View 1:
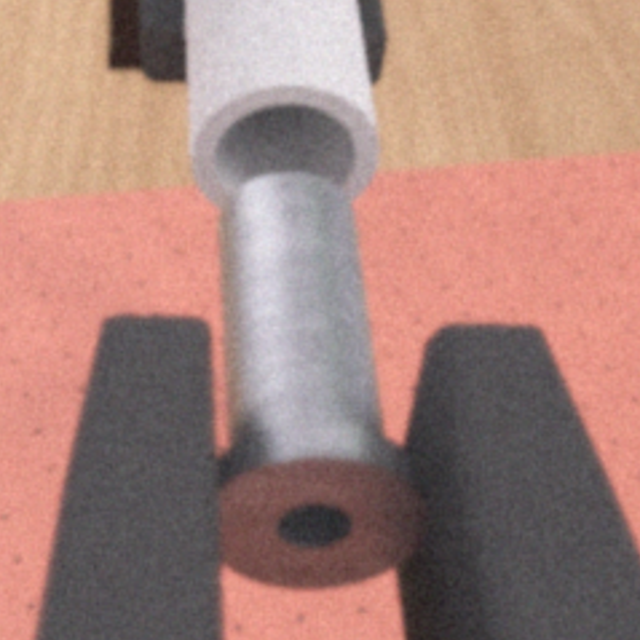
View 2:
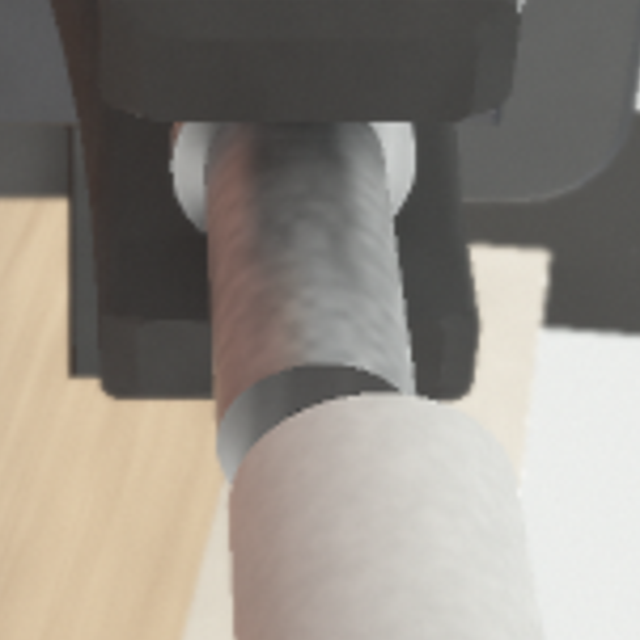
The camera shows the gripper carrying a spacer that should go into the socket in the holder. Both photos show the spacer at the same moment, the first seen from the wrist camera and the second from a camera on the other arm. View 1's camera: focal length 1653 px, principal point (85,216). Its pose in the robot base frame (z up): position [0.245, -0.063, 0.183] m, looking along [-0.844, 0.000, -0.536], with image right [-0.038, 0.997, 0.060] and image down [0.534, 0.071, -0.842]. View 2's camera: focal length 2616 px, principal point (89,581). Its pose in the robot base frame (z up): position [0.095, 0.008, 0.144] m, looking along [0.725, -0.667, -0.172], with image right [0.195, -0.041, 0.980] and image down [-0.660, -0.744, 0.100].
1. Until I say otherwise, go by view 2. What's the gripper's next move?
Shift the spacer 1.7 mm to the right. Then guide it straight in.
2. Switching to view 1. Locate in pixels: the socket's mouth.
(284,158)
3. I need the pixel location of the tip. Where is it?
(286,224)
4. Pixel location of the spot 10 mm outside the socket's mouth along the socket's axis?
(297,288)
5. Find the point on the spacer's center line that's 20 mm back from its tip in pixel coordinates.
(314,526)
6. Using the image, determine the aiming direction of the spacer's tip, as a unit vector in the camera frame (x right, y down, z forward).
[0.02, -0.68, 0.73]
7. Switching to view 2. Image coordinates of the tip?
(318,443)
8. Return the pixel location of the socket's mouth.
(372,505)
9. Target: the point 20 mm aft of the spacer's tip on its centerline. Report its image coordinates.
(291,139)
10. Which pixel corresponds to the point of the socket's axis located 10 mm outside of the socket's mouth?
(353,334)
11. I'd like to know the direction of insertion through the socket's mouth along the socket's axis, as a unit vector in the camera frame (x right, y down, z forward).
[-0.01, 0.69, -0.73]
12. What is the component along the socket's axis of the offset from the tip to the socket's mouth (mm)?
3.4 mm
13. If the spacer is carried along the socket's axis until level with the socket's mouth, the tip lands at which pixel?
(324,504)
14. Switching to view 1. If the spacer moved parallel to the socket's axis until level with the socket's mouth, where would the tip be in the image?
(282,182)
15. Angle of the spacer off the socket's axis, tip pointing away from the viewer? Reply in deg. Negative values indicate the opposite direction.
0
